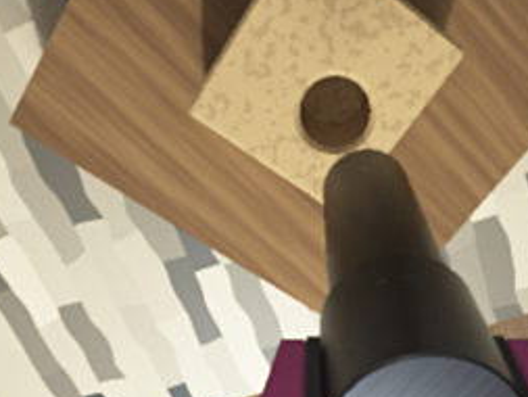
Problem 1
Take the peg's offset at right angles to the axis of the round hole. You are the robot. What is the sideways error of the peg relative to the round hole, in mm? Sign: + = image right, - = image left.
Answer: +7.2 mm

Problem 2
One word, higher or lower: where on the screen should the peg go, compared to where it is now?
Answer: higher

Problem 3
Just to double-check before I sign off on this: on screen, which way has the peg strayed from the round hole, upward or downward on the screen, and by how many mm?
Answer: Downward, 9.8 mm
